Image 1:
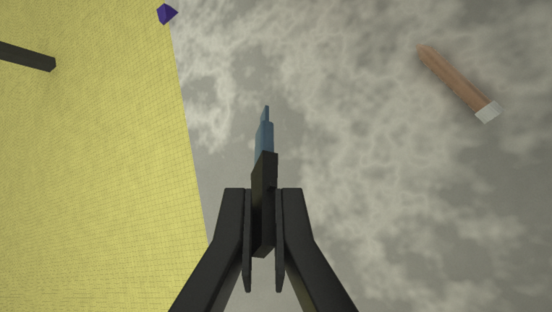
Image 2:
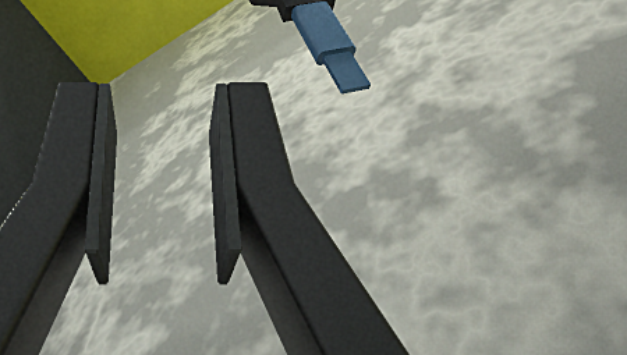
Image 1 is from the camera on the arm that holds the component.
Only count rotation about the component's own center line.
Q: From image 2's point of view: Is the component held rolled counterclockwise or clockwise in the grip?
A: Counterclockwise

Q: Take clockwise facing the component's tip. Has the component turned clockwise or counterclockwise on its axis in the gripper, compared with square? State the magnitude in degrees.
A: 18 degrees counterclockwise

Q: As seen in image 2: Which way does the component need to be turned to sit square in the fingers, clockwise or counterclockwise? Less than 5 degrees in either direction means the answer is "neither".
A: Clockwise

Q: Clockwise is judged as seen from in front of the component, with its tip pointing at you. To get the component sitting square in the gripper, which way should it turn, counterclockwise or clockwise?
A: Clockwise
